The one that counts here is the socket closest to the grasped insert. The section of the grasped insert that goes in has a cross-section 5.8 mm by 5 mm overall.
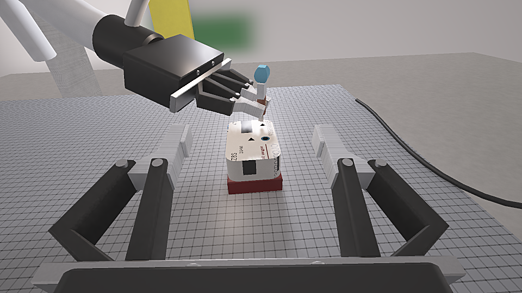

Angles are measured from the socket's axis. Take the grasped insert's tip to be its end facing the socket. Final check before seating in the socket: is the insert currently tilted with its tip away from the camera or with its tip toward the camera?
It is tilted with its tip 4° away from the camera.

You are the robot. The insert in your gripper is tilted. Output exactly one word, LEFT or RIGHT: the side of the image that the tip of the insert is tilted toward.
LEFT

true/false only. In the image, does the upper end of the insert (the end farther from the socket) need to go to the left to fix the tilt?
true
